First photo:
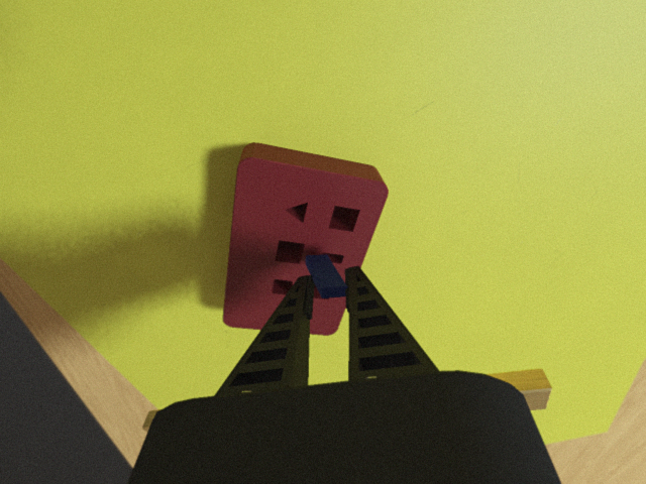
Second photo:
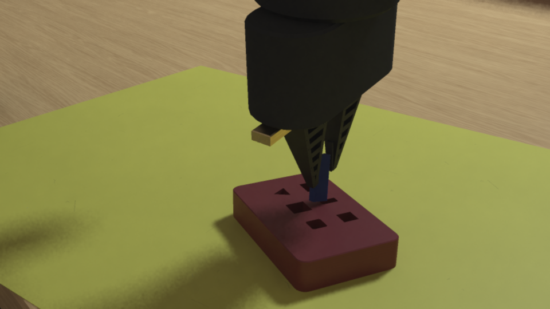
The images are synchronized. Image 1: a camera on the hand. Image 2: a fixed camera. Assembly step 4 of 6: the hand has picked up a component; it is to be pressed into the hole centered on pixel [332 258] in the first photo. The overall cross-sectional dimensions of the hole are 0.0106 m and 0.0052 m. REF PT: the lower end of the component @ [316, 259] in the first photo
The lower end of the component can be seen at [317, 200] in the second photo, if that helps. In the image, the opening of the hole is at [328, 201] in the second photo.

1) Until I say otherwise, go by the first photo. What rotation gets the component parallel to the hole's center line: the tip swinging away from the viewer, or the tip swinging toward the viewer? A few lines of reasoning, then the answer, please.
Tip at [316, 259]
20 mm back along its center line: [328, 281]
If it were straight, that would be at [319, 289]
The difference has a component of 4.8 px toward the viewer
At about 1.81 px/mm, that's 4.8 / 1.81 = 2.7 mm
Its tail end leans asin(2.7 / 20) = 8° that way, so its tip points away from the viewer
Final answer: toward
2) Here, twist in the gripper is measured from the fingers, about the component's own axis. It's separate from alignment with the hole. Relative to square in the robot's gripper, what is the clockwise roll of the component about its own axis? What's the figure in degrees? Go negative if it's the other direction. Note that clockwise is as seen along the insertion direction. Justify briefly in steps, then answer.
Across its tip, its midline runs from [305, 260] to [327, 259]
Square in the fingers, that would run from [305, 264] to [326, 255]
So it's rolled about 22° clockwise
Final answer: 22
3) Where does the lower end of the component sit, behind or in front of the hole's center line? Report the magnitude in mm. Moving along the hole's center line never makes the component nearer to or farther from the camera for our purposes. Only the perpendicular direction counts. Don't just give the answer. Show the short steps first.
The first photo: tip at [316, 259], hole at [332, 258]
The second photo: tip at [317, 200], hole at [328, 201]
Let g be the gap along the axis, d the offset away from the first photo's camera, and s the offset to the right in the first photo
s ≈ -7.4 mm
In the first photo it looks -0.6 mm out along the axis: 0.61 g + 0.79 d + 0.03 s = -0.6
In the second photo it looks 0.0 mm out along the axis: 0.89 g - 0.29 d + 0.36 s = 0.0
Solving: g = 2.3 mm, d = -2.2 mm
Final answer: 2.2 mm in front
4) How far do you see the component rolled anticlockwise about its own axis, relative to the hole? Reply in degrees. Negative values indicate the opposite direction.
6
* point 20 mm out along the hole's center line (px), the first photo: [337, 286]
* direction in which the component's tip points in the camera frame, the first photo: [-0.27, -0.41, 0.87]
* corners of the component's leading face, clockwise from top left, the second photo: [308, 200], [322, 198], [327, 200], [313, 202]
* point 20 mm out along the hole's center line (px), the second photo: [330, 170]
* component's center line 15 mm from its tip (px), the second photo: [319, 175]
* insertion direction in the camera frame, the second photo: [-0.01, 0.92, 0.40]
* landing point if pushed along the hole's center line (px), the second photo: [317, 203]
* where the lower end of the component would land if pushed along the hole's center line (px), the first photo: [316, 256]
